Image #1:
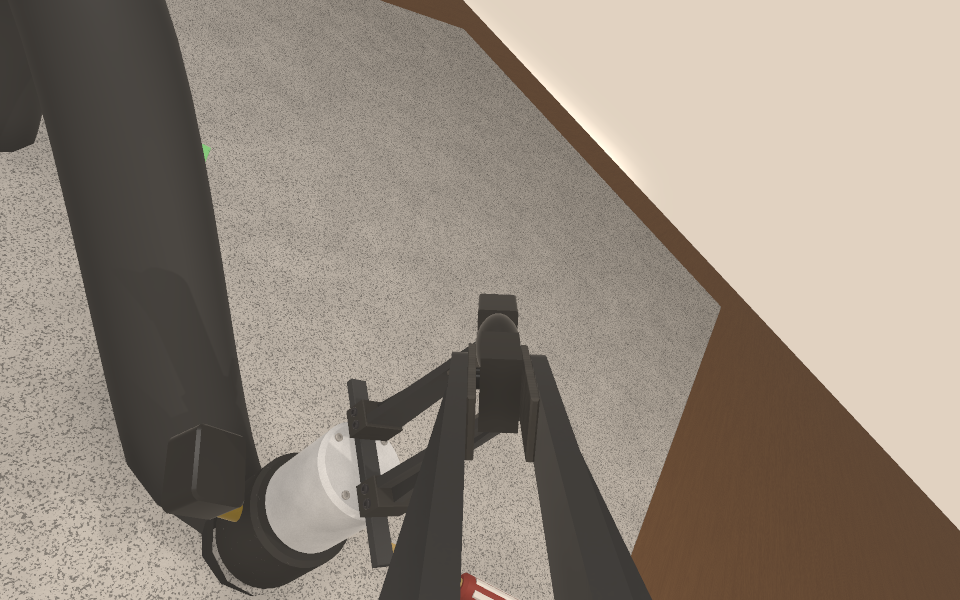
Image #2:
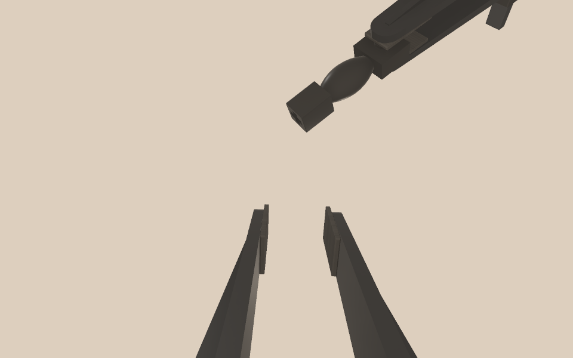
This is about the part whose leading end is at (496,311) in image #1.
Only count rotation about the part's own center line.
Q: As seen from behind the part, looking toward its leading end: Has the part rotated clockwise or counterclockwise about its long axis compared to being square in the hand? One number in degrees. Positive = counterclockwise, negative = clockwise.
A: 0
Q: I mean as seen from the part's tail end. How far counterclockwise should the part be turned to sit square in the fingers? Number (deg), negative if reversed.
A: 0
